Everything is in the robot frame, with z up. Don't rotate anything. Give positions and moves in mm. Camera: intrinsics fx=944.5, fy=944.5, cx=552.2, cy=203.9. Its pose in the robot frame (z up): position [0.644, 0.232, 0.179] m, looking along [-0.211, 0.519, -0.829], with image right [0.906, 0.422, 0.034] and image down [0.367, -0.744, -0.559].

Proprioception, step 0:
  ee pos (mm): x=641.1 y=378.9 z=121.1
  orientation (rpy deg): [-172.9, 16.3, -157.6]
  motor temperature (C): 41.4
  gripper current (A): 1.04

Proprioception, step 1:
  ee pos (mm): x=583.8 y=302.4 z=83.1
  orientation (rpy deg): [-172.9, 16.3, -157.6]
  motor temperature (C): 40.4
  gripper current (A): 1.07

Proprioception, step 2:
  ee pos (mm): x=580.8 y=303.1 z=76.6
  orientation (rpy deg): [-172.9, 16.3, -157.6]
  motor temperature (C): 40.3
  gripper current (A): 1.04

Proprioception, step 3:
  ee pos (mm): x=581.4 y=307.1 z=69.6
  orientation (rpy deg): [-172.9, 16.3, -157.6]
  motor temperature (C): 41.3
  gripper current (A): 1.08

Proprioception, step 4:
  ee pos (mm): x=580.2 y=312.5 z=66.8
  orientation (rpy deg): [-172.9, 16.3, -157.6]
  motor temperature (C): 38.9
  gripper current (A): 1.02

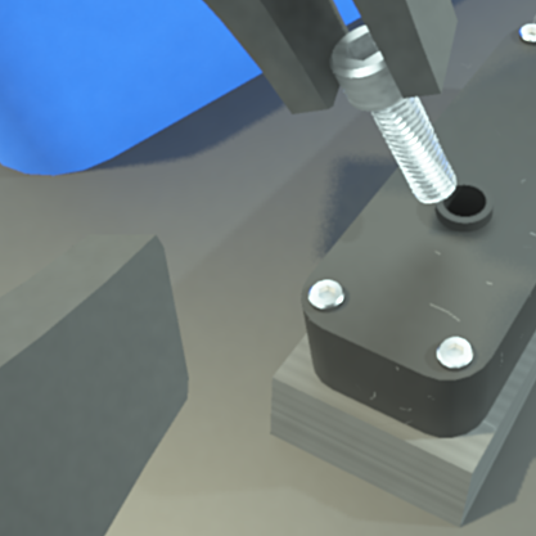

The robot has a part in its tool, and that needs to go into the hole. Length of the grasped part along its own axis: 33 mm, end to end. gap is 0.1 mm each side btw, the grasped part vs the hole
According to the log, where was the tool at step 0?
x=641.1 y=378.9 z=121.1
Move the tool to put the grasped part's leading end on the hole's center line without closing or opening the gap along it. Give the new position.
x=582.8 y=318.8 z=65.9
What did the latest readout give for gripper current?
1.02 A
